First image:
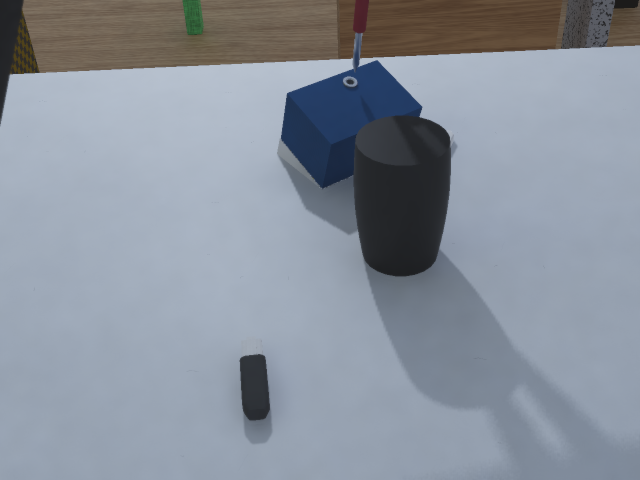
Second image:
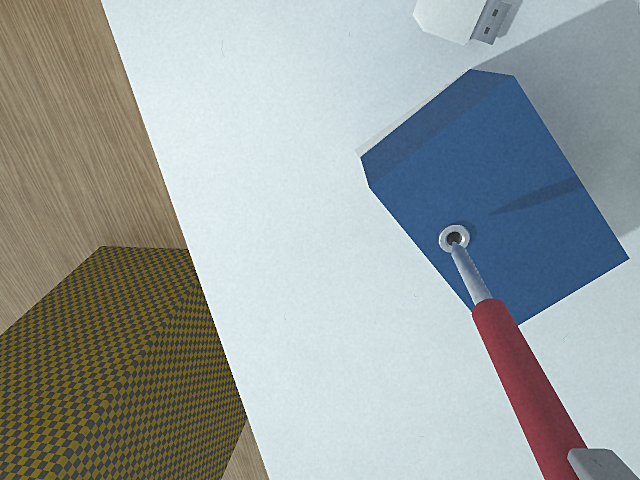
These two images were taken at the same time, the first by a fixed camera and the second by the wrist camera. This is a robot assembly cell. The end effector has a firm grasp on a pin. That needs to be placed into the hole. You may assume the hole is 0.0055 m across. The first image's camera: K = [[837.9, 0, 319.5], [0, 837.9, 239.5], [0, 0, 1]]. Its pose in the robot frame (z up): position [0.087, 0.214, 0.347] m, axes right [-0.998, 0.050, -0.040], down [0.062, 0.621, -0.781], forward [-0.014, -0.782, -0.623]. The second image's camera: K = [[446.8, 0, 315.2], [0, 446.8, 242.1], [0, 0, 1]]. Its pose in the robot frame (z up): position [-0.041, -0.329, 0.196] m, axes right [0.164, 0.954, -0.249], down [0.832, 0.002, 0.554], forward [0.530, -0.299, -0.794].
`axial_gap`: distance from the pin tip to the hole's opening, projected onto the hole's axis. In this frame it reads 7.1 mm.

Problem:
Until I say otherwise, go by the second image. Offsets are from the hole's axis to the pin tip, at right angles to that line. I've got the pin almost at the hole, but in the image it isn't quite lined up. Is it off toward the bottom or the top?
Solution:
top
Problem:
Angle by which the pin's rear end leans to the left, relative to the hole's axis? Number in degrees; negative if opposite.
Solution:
0.2
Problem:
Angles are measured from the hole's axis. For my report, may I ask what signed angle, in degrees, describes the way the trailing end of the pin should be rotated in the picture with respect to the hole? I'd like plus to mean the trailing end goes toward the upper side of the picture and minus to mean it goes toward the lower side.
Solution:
+5.0°
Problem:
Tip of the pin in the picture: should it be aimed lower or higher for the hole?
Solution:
lower
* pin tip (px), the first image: [354, 72]
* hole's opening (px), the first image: [350, 81]
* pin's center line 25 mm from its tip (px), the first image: [357, 44]
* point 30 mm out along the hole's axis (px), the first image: [357, 48]
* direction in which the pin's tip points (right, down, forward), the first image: [-0.05, 0.62, 0.79]
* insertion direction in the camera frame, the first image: [-0.13, 0.60, 0.79]
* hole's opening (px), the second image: [454, 239]
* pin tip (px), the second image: [453, 242]
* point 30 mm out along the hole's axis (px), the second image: [481, 280]
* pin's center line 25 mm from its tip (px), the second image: [474, 284]
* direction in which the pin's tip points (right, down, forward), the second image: [0.03, -0.48, 0.88]
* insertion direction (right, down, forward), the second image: [0.03, -0.40, 0.92]
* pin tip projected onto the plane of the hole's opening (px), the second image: [448, 234]
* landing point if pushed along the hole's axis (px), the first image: [353, 79]
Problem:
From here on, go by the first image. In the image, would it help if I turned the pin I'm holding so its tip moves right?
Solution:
No
